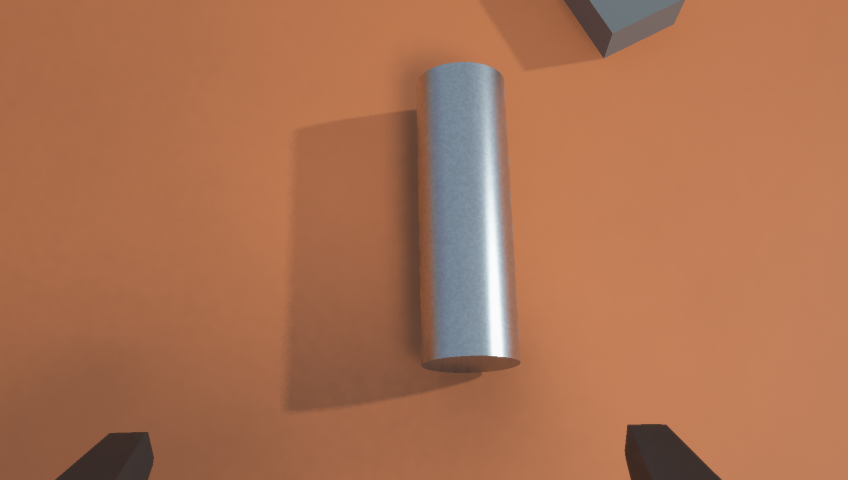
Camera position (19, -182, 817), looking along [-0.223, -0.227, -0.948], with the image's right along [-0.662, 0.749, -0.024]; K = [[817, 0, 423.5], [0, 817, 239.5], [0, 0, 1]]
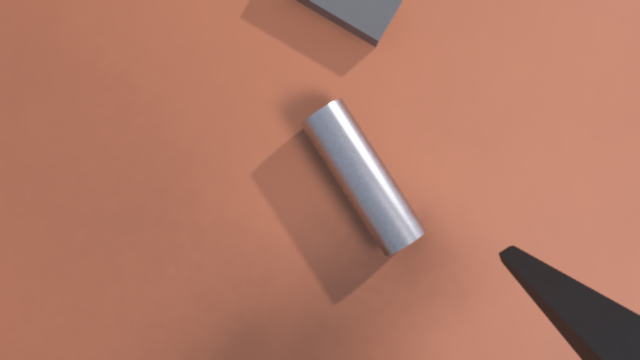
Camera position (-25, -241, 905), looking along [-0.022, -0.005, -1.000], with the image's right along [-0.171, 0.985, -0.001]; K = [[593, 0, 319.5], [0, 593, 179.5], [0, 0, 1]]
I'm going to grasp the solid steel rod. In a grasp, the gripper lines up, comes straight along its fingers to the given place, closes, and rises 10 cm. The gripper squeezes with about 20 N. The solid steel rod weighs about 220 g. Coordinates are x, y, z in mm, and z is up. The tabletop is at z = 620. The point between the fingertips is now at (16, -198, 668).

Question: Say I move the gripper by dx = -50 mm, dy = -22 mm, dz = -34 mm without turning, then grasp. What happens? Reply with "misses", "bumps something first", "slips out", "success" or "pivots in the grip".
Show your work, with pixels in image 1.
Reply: Open fingertips: (291, 229) and (649, 222)
Their height above the table: 14 mm
Way in: clear.
The fingers overlap it by 16 mm from their tips.
Width at the pads: 21 mm
Once gripped, the pads press on it about 5° from head-on.
Weight: about 220 g
Center of mass: (465, 216)
The pads can hold that.
Answer: success

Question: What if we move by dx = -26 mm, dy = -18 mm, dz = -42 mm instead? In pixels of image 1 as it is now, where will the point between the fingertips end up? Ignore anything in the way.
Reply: (418, 321)

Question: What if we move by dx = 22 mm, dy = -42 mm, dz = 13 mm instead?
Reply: (109, 367)

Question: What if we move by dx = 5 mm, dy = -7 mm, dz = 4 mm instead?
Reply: (333, 433)

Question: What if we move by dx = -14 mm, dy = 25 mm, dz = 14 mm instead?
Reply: (556, 471)

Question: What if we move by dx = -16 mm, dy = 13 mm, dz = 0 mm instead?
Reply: (504, 421)
